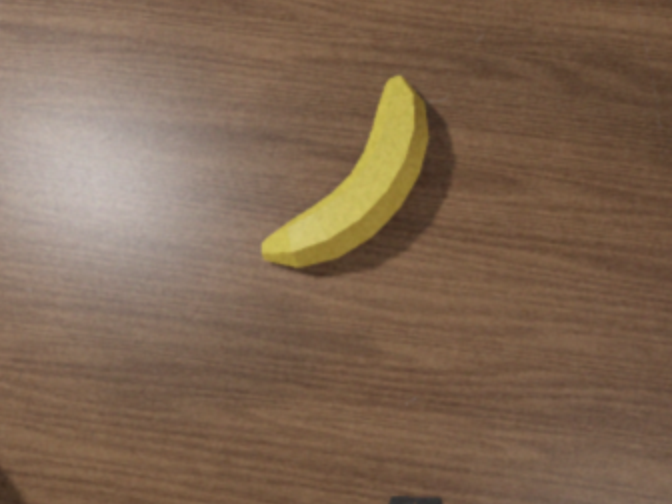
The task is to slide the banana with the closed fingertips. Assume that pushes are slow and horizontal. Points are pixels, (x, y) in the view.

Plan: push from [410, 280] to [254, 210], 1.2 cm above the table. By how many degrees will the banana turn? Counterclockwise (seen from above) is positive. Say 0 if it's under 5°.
-31
